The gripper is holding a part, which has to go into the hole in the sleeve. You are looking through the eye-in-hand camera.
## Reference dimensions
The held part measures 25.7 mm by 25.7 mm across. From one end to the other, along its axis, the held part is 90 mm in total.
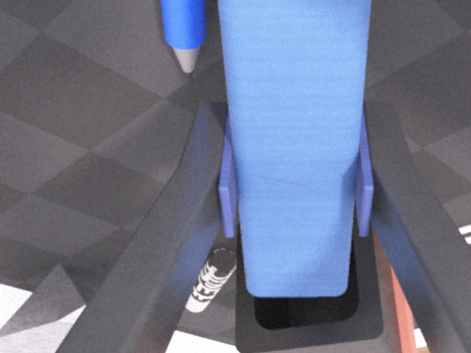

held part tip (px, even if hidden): (296, 257)
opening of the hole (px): (304, 273)
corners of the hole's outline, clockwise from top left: (254, 233), (351, 218), (361, 318), (254, 332)
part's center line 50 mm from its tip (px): (295, 113)
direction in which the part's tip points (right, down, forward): [0.01, 0.74, 0.67]
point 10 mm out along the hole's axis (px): (294, 259)
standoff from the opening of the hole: 9.7 mm
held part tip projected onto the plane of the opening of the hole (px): (306, 271)

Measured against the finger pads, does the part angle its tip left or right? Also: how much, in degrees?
0°

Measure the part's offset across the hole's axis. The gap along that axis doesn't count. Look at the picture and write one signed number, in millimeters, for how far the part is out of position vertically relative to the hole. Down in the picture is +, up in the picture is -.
-0.7 mm

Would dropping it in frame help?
Yes

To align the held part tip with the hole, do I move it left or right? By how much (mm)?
left, 0.5 mm

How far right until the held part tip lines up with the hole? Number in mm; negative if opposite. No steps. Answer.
-0.5

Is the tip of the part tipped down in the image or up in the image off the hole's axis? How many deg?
down, 13°
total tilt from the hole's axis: 21°
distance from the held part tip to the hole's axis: 0.8 mm
